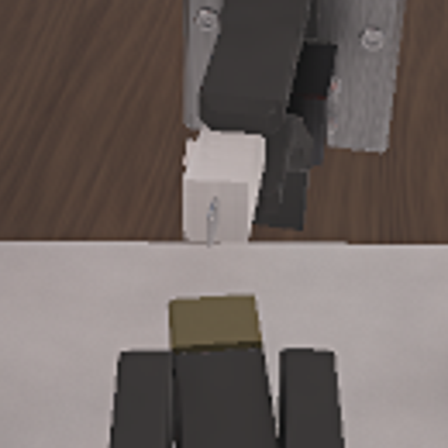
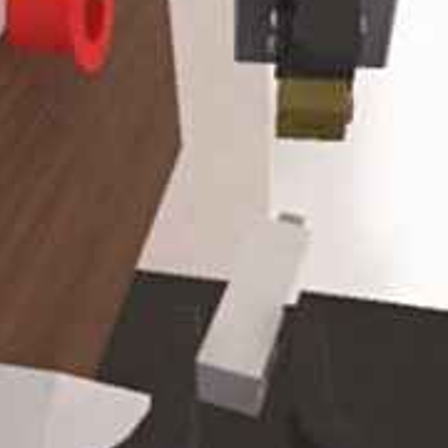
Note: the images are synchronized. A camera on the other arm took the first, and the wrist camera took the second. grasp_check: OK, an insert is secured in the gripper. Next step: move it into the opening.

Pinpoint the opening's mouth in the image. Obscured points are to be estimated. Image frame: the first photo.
(211, 337)
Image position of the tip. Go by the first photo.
(209, 233)
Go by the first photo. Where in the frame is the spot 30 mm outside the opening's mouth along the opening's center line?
(192, 171)
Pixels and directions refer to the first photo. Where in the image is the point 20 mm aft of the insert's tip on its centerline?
(227, 169)
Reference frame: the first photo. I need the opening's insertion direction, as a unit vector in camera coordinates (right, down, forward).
[0.11, 0.56, -0.82]
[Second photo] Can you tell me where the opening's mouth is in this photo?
(311, 126)
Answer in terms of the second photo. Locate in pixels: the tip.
(293, 215)
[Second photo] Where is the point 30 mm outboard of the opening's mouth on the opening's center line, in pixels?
(309, 269)
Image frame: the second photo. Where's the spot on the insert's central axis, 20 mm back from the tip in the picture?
(258, 305)
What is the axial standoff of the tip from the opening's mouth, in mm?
20.8 mm
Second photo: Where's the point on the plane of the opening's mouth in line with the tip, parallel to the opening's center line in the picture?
(296, 120)
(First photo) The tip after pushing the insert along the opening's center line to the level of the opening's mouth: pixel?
(224, 354)
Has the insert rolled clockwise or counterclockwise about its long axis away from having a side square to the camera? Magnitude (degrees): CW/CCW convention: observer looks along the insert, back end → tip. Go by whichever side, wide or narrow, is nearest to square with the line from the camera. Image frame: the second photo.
Unclear from this view: somewhere between 5 degrees counterclockwise and 42 degrees counterclockwise. I'd look again from closer, or from another side.
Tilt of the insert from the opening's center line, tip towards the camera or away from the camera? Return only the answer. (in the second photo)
Away
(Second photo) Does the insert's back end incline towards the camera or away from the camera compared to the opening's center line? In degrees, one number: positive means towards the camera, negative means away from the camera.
13
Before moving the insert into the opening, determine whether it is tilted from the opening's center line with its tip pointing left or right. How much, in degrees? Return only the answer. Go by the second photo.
Right, 13 degrees
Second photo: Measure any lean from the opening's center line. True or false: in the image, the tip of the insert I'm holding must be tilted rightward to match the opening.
False
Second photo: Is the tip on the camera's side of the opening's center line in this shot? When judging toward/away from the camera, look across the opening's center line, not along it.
Yes
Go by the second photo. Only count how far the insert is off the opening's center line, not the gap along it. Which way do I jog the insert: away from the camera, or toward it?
away
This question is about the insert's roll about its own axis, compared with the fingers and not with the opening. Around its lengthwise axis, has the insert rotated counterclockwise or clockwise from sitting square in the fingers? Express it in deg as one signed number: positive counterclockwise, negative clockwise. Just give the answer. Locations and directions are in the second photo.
-3
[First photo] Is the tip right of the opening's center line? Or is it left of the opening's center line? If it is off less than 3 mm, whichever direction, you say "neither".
neither
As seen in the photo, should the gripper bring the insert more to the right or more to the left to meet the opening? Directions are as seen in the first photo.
It should bring it more to the left.
